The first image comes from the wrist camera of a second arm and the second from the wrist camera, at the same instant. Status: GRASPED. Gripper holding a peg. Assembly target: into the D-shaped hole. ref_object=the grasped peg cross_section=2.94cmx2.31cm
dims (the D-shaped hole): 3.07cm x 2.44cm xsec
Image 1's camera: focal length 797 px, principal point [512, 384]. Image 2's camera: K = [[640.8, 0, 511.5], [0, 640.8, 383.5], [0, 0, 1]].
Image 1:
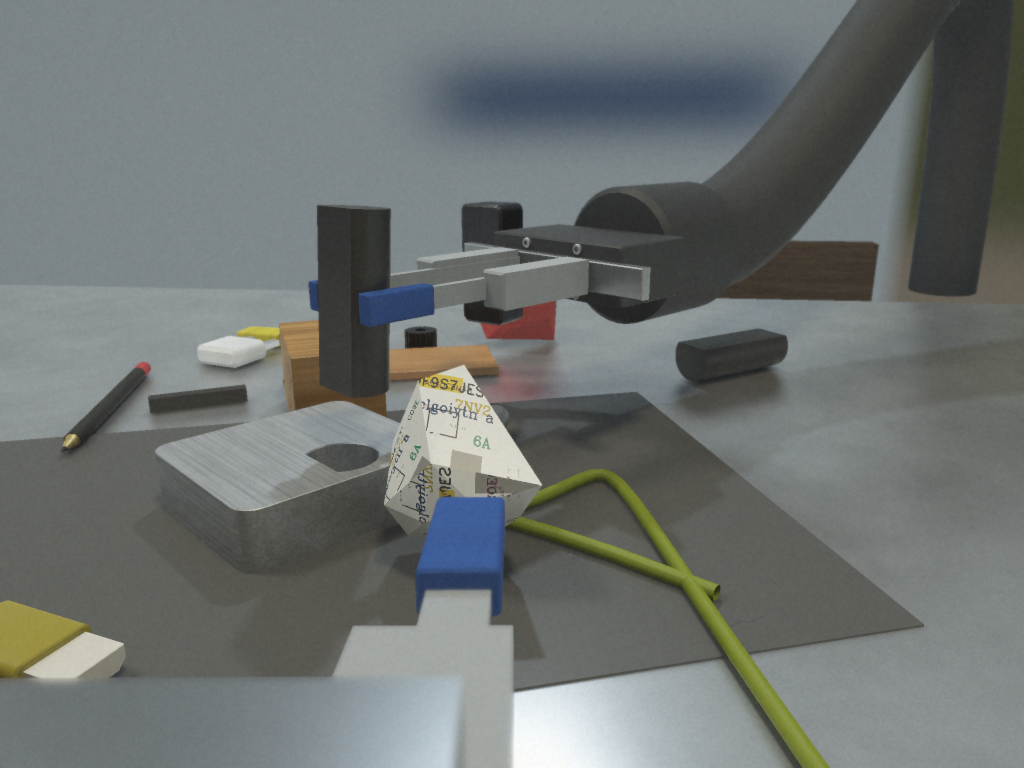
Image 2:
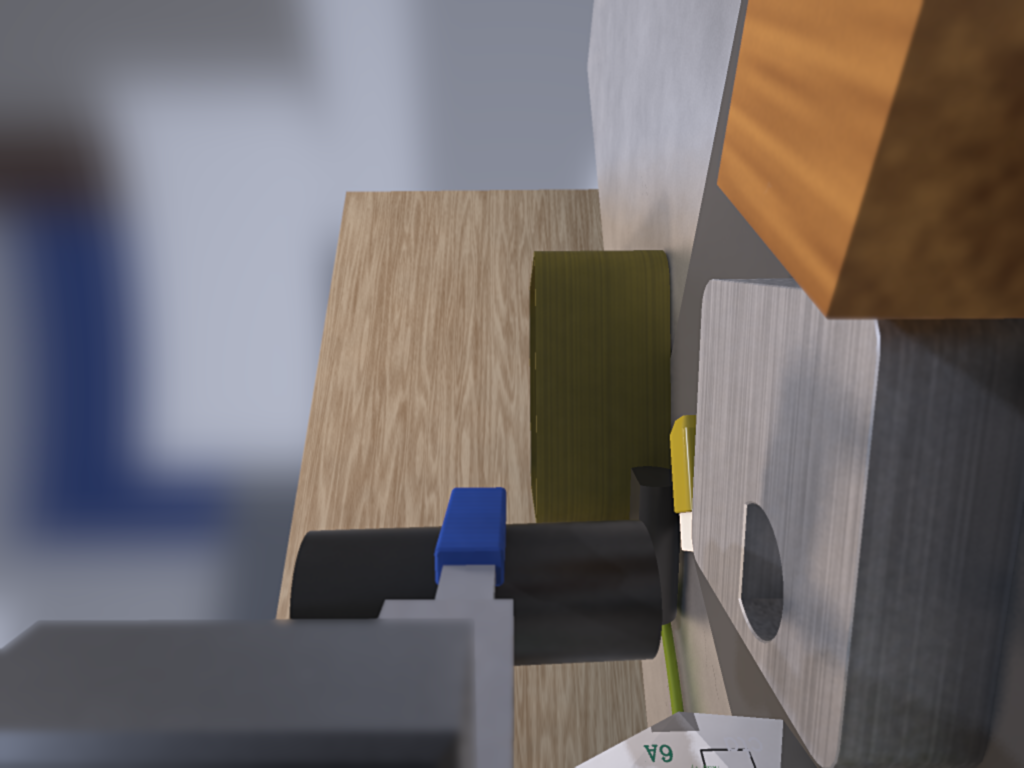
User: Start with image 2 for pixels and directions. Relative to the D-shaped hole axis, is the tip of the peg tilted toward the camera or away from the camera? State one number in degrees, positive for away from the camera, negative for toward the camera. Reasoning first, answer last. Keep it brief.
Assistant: Tip at [642, 587]
50 mm back along its center line: [414, 596]
If it were straight, that would be at [416, 588]
The difference has a component of 2.3 px toward the camera
At about 0.71 px/mm, that's 2.3 / 0.71 = 3.2 mm
Its rear end leans asin(3.2 / 50) = 4° that way, so its tip points away from the camera
Answer: 4
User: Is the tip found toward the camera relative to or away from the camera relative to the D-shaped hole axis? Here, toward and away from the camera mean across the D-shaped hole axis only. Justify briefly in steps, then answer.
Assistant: Image 2: tip at [642, 587], D-shaped hole at [755, 570]
Image 1: tip at [353, 388], D-shaped hole at [340, 456]
Let g be the gap along the axis, d the offset away from image 2's camera, and s the offset downward in image 2
s ≈ 3.6 mm
In image 2 it looks 23.8 mm out along the axis: 0.94 g + 0.33 d = 23.8
In image 1 it looks 27.3 mm out along the axis: 0.93 g - 0.32 d - 0.2 s = 27.3
Solving: g = 27.7 mm, d = -6.9 mm
Answer: Toward
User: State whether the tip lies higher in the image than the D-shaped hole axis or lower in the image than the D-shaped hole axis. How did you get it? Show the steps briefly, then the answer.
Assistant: Tip at [642, 587], D-shaped hole at [755, 570]
Gap along the axis ≈ 27.7 mm
Pushed straight in, it lands at [768, 586]
Its miss has a component of 16.8 px down in the image
Scale that way ≈ 4.64 px/mm
Offset = 16.8 / 4.64 = 3.6 mm
Answer: Lower
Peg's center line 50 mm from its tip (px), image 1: [352, 265]
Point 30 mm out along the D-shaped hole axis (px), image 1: [335, 387]
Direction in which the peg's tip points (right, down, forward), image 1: [-0.05, 0.97, 0.25]
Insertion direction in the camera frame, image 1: [0.00, 0.95, 0.30]
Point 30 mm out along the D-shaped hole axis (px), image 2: [626, 570]
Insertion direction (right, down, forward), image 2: [1.00, -0.01, -0.01]
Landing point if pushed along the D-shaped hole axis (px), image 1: [357, 451]
